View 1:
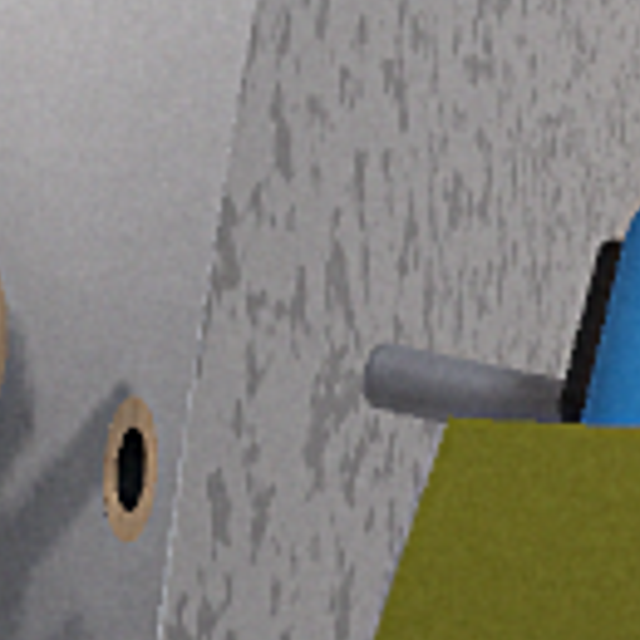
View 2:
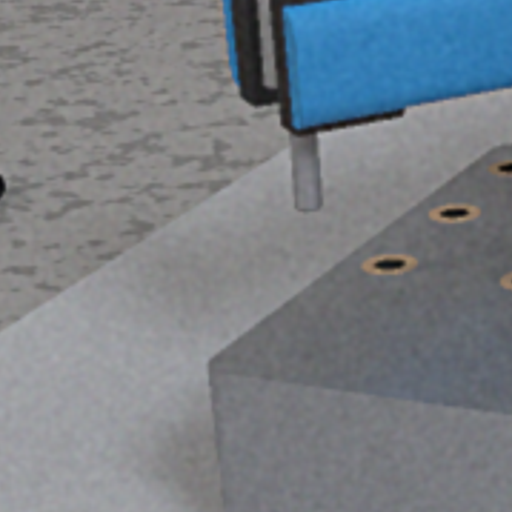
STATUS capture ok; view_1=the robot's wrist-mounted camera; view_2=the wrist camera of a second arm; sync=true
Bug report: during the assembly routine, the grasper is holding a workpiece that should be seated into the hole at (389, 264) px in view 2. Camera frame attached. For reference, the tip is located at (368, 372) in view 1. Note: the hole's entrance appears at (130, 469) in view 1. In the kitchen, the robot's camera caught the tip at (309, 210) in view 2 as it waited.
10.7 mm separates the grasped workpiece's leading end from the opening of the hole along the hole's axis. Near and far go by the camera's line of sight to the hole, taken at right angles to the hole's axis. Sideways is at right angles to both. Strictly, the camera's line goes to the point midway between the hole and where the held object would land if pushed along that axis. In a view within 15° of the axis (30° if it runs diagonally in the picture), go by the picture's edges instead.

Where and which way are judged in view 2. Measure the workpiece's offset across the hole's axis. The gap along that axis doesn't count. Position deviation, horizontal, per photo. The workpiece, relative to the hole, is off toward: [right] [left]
Left
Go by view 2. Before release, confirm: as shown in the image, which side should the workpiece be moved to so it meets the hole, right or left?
Right
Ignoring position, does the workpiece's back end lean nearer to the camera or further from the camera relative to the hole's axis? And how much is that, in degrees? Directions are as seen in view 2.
Further, 9°
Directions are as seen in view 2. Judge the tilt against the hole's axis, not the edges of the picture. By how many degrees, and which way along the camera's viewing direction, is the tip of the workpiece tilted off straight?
9° toward the camera
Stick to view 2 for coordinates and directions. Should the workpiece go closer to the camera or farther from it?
Farther
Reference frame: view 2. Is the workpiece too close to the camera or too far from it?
Too close
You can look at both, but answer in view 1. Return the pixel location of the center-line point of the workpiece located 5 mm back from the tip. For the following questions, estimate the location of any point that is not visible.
(452, 390)
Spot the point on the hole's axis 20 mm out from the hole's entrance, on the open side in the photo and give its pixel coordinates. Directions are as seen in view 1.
(493, 502)
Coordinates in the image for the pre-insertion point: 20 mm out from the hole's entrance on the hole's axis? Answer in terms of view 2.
(379, 132)
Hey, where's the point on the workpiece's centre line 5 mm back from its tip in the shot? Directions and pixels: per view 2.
(306, 175)
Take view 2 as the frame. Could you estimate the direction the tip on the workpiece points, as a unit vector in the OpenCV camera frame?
[0.05, 0.97, 0.24]
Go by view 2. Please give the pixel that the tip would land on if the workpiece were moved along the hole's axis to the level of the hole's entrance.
(315, 281)
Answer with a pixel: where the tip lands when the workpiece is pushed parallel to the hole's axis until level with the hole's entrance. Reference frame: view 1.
(194, 357)
